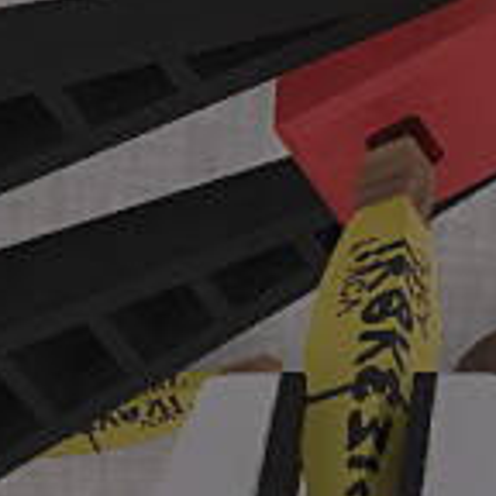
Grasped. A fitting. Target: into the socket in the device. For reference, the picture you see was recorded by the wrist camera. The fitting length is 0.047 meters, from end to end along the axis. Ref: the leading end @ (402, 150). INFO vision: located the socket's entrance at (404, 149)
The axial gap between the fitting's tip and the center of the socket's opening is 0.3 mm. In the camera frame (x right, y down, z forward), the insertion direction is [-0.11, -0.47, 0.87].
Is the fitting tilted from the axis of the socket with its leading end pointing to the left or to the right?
Right

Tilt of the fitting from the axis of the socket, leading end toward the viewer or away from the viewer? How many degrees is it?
4 deg toward

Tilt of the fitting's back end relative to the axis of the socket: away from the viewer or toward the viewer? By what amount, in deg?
4 deg away

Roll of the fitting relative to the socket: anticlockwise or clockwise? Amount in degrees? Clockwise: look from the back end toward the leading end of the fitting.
4 deg clockwise

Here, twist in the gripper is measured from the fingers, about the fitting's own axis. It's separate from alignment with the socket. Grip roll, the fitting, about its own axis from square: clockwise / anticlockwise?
Anticlockwise

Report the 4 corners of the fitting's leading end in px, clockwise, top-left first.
(383, 144), (409, 135), (422, 156), (396, 166)

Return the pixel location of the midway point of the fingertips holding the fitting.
(361, 396)

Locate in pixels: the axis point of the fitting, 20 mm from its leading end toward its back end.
(381, 290)

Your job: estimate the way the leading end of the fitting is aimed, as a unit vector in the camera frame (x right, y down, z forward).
[0.00, -0.53, 0.85]

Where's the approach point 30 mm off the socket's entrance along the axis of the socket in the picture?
(410, 348)

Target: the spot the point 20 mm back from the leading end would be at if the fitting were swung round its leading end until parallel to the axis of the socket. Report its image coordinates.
(406, 277)

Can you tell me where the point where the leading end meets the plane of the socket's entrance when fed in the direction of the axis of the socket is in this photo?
(402, 148)
